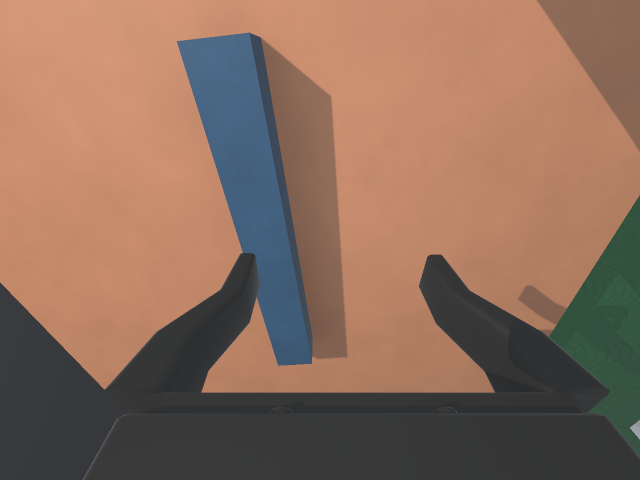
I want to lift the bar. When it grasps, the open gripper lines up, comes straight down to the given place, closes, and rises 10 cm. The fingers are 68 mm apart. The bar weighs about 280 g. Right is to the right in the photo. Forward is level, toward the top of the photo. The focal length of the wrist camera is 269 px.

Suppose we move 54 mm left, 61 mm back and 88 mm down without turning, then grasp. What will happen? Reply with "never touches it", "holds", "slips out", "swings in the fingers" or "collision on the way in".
holds

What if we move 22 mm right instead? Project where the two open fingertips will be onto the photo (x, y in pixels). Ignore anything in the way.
(312, 270) and (476, 271)

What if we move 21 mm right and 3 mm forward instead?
(307, 264) and (474, 265)

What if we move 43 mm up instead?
(228, 371) and (472, 371)

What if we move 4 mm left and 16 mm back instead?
(252, 298) and (405, 299)

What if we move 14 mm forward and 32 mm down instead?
(266, 204) and (407, 206)

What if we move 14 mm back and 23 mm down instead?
(270, 263) and (403, 264)

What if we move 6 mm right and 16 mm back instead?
(275, 298) and (428, 299)
